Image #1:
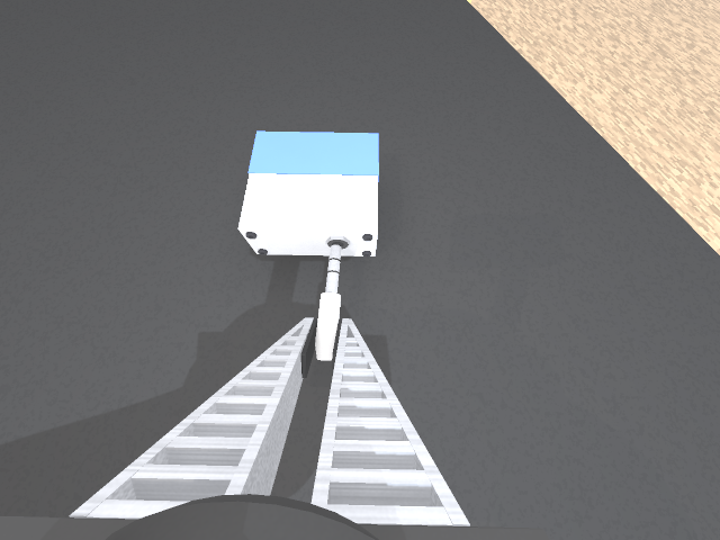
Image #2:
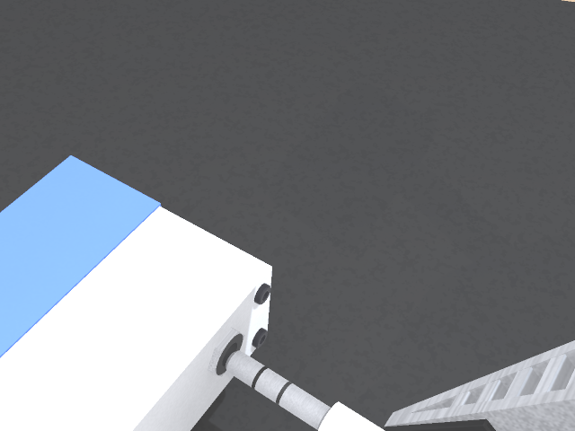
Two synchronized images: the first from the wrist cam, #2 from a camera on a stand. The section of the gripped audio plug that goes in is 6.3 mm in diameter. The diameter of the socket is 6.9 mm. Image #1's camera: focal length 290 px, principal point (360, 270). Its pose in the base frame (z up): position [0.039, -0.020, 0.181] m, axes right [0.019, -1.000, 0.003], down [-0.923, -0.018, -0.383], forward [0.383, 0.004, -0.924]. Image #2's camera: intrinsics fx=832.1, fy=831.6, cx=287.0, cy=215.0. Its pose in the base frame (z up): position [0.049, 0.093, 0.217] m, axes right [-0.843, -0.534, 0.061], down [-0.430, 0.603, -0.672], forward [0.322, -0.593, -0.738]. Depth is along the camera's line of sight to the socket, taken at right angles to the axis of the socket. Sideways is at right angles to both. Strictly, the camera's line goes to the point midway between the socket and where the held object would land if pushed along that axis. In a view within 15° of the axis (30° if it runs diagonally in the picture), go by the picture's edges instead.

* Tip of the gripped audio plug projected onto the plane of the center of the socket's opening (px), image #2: (227, 357)
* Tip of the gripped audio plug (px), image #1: (336, 246)
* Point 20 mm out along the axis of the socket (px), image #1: (336, 276)
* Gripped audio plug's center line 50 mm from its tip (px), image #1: (327, 333)
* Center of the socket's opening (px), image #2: (229, 354)
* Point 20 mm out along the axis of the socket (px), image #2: (294, 392)
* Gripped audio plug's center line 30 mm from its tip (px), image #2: (327, 421)
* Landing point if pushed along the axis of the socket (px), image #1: (336, 244)
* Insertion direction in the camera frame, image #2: [-0.84, -0.43, 0.32]
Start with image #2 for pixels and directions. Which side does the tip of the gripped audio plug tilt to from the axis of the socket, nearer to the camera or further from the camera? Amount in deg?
Further, 2 degrees
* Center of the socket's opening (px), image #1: (338, 244)
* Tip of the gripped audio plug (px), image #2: (230, 359)
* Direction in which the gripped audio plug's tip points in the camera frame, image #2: [-0.82, -0.45, 0.35]
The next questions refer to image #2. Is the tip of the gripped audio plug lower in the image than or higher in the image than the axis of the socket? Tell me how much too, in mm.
Lower, 1 mm
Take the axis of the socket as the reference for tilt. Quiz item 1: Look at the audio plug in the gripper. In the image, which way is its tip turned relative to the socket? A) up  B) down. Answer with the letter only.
A
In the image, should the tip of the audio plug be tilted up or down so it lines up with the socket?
down
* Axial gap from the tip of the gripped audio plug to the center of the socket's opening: 1 mm
